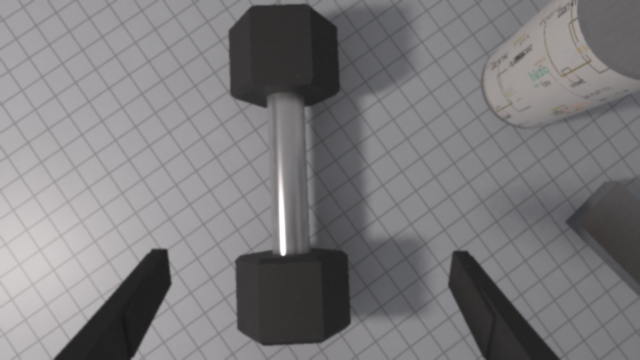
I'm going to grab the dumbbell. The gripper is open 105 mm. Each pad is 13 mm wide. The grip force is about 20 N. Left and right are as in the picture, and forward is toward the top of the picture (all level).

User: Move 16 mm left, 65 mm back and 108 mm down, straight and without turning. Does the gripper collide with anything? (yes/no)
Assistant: no

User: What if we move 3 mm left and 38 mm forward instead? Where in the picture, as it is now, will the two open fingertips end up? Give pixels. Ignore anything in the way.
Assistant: (164, 164) and (439, 167)
